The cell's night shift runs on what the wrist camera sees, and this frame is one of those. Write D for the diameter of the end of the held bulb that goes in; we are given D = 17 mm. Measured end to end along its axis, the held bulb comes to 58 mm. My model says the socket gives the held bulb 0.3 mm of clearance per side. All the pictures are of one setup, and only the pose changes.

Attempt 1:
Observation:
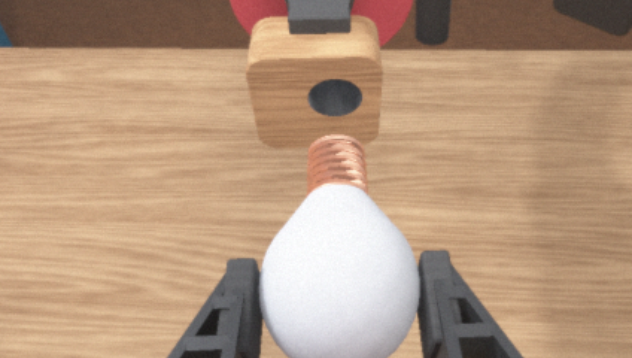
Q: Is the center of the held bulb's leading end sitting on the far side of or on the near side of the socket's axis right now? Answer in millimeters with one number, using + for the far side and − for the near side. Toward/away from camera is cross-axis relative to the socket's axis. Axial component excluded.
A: 0
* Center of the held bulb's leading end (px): (336, 151)

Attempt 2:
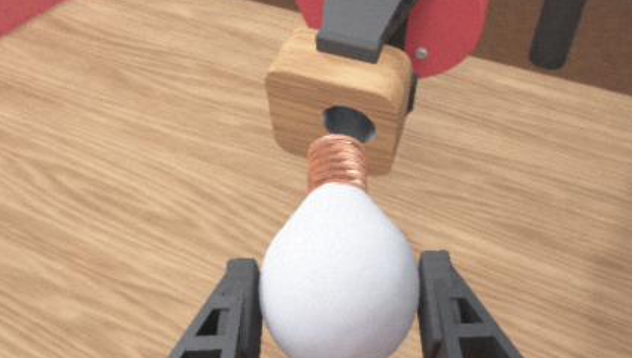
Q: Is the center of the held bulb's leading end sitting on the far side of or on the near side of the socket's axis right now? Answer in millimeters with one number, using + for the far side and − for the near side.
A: -2
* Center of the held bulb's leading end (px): (336, 151)

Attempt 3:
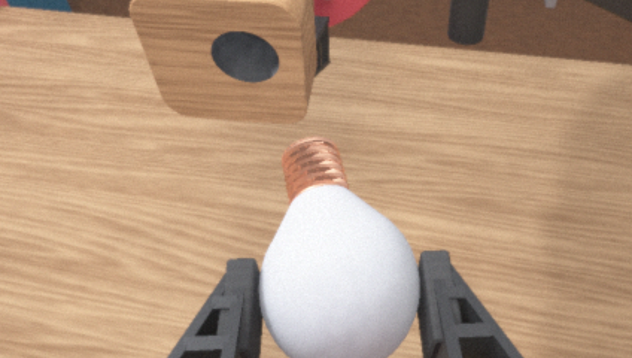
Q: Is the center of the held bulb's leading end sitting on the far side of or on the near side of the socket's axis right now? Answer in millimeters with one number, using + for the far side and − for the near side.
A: +25
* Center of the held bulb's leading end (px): (309, 153)

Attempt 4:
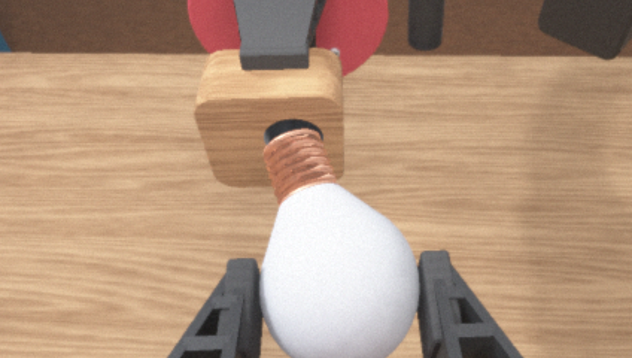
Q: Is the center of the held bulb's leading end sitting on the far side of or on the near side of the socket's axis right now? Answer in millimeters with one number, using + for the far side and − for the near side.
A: -6
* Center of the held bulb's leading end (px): (291, 145)

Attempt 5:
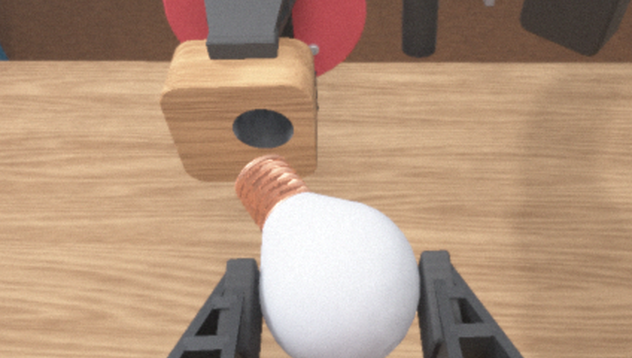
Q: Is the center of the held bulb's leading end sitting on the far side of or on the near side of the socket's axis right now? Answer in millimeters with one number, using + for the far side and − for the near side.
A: +6
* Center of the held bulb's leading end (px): (260, 175)

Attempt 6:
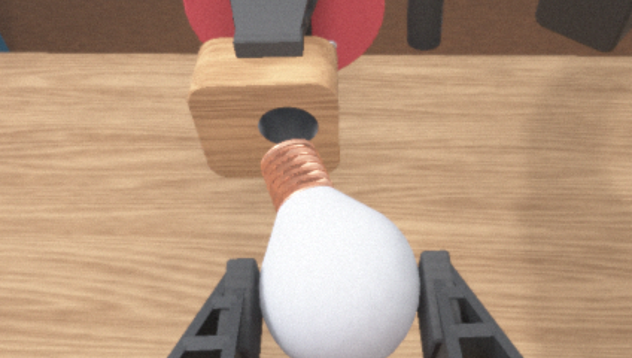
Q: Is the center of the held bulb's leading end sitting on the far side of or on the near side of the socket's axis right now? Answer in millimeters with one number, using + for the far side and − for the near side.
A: +3
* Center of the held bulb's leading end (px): (288, 157)

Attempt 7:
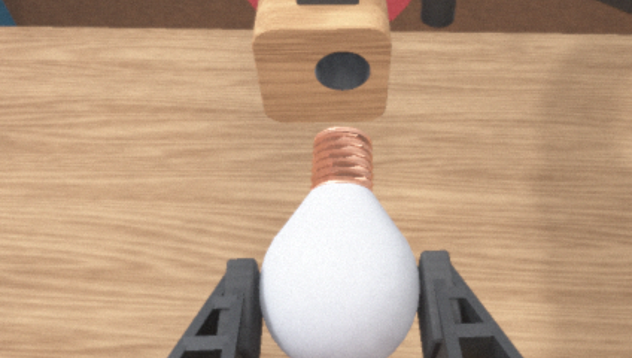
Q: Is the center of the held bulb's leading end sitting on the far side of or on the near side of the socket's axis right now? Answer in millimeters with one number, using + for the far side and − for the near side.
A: +2
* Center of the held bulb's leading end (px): (343, 141)

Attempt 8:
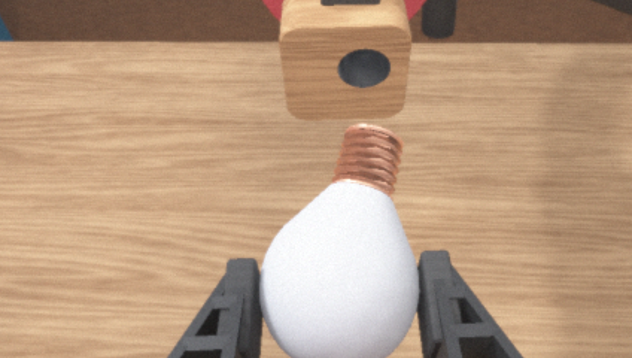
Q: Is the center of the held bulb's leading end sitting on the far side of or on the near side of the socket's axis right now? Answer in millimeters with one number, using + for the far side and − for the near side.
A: -5
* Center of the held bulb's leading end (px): (374, 137)
